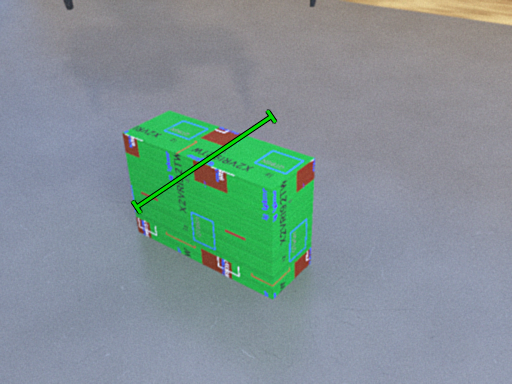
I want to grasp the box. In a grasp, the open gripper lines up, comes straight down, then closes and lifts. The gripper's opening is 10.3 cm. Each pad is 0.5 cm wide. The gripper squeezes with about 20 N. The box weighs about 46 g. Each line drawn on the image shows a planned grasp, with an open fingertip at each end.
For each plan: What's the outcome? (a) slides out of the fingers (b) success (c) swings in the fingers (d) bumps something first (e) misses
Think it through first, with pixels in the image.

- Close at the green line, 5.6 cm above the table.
Open fingertips: (136, 207) and (271, 116)
Way in: clear.
The fingers overlap it by 0.5 cm from their tips.
Width at the pads: 3.2 cm
Once gripped, the pads press on it head-on.
Weight: about 46 g
Center of mass: (217, 198), 0.1 cm horizontally from the middle of where it's gripped
The pads can hold that.
Answer: b
